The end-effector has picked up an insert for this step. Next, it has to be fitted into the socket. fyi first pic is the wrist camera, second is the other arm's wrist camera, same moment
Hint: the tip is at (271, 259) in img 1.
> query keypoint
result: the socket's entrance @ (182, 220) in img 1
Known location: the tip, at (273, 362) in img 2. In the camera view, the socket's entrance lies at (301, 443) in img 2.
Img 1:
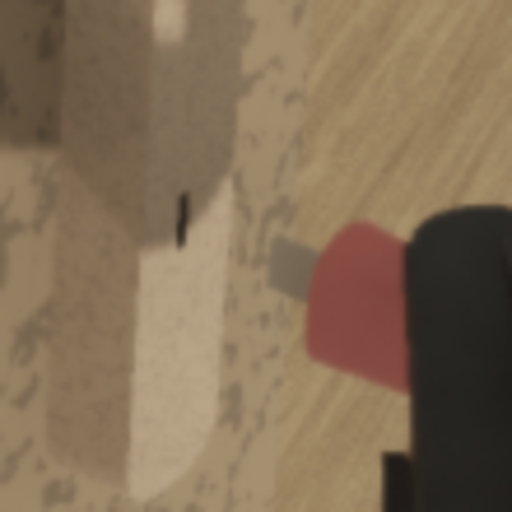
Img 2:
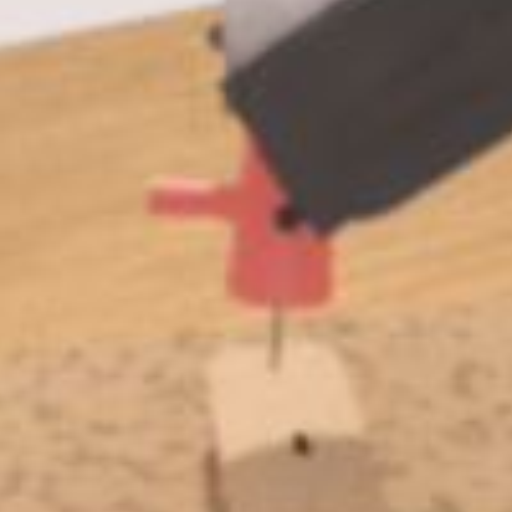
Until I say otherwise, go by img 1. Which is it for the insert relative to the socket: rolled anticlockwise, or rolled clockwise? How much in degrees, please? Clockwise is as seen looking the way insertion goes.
Unclear from this view: somewhere between 13.0° clockwise and 15.0° anticlockwise. I'd look again from closer, or from another side.
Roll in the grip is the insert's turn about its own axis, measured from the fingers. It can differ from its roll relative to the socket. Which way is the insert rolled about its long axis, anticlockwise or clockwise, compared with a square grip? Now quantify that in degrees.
Can't tell exactly from this view: probably between 14.0° clockwise and 14.0° anticlockwise. A closer look or another angle would help.
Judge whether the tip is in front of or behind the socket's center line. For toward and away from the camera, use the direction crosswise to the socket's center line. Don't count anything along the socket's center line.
behind
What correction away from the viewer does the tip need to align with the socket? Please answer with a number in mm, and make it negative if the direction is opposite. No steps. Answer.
-3
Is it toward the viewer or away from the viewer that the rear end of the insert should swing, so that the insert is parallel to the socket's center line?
away
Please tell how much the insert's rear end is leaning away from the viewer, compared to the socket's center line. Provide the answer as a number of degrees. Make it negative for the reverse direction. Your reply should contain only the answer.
-7.0
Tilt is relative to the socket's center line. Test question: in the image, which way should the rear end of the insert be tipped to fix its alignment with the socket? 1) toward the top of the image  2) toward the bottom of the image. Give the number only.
1
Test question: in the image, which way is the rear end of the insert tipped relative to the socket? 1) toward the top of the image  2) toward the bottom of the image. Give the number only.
2
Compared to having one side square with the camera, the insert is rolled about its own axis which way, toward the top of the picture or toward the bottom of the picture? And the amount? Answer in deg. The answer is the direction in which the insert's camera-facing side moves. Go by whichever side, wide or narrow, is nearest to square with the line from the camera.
Unclear from this view: probably between 11.0° down and 51.0° down. I'd look again from closer, or from another side.
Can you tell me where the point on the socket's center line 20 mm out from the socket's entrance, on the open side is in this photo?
(359, 280)
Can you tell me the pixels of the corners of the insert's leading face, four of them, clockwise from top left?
(271, 236), (278, 233), (272, 282), (265, 286)
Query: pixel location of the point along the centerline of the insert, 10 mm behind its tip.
(352, 296)
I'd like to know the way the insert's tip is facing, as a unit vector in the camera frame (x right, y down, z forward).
[-0.79, -0.23, 0.57]
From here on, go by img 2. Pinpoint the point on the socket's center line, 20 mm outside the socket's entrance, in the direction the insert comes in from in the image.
(288, 273)
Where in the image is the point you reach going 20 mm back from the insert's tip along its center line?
(285, 184)
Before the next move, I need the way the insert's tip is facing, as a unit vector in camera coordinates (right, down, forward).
[-0.08, 0.86, 0.50]
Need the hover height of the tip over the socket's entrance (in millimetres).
9
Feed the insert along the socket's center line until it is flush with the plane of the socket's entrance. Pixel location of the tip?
(279, 437)
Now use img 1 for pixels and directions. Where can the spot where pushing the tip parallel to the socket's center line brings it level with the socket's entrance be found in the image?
(194, 233)
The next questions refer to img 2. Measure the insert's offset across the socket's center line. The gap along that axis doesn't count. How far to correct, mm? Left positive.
-2 mm
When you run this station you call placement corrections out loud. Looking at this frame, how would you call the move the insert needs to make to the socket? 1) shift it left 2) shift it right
2
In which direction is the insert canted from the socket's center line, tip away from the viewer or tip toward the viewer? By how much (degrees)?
0.8° toward
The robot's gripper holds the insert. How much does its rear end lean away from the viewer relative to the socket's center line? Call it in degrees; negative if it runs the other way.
+0.8
